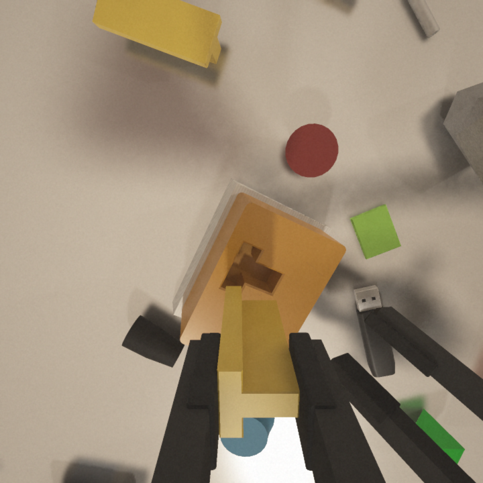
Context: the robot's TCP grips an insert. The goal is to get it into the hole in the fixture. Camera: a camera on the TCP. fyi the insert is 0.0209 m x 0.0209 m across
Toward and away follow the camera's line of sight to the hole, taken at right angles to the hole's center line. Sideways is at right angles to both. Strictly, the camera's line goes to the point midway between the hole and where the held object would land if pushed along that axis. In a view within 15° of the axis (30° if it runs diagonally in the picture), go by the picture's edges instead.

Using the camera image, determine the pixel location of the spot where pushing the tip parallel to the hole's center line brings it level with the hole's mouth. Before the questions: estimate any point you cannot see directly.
(245,292)
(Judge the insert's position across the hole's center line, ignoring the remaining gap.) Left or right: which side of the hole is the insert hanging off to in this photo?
left
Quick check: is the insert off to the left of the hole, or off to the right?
It's off to the left.
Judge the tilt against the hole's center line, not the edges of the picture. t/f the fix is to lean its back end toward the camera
false
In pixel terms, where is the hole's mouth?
(255,275)
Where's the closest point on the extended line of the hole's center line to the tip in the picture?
(262,290)
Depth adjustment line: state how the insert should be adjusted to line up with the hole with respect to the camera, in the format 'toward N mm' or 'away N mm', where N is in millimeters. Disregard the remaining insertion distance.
toward 6 mm
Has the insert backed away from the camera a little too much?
Yes
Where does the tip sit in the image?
(251,308)
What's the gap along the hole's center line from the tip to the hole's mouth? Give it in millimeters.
16 mm
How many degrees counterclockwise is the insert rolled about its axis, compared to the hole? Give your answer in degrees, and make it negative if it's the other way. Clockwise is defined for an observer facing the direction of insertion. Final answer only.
27
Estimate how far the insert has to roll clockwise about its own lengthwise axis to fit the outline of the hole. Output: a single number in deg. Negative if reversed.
27
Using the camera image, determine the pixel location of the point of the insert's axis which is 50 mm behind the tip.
(257,389)
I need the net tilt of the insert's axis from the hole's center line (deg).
9°
